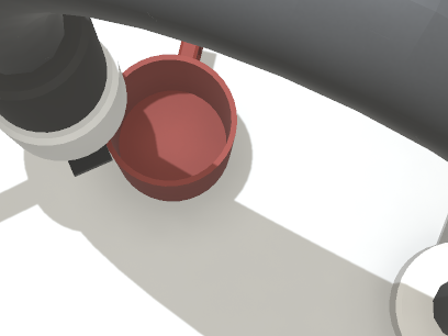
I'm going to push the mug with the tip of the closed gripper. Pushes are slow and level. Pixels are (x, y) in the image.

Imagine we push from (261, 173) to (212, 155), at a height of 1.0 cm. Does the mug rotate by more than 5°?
No.
